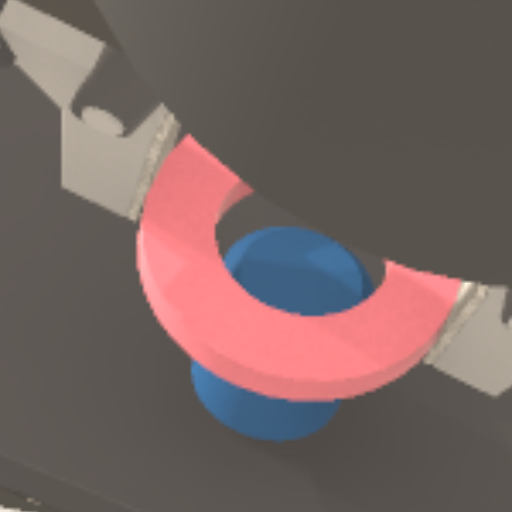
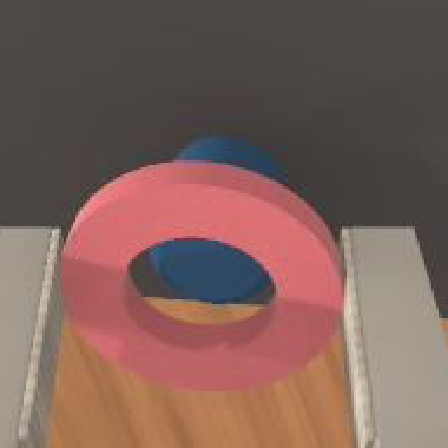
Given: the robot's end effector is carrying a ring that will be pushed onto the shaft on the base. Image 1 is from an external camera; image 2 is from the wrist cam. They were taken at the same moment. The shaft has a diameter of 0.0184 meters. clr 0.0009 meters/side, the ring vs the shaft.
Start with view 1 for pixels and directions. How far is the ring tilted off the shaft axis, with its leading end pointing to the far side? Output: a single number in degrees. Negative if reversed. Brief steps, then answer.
If it were straight, the ring would be seen about 42° from end-on
It's seen about 33° from end-on
Its rear end leans 42 - 33 = 9° to the near side, so its leading end points to the far side
Final answer: 9
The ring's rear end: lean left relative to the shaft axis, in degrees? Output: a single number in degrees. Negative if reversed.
1
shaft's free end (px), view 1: [301, 277]
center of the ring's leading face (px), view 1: [298, 260]
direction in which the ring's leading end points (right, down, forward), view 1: [-0.24, 0.51, 0.82]
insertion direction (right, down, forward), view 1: [-0.28, 0.62, 0.73]
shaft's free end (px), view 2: [212, 257]
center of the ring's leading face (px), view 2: [203, 271]
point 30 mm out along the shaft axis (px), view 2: [181, 419]
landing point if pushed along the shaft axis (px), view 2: [205, 259]
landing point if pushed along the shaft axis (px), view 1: [292, 276]
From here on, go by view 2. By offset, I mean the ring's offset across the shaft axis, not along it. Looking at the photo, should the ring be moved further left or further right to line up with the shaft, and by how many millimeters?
Further right, 0.9 mm
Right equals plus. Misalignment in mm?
-0.9 mm
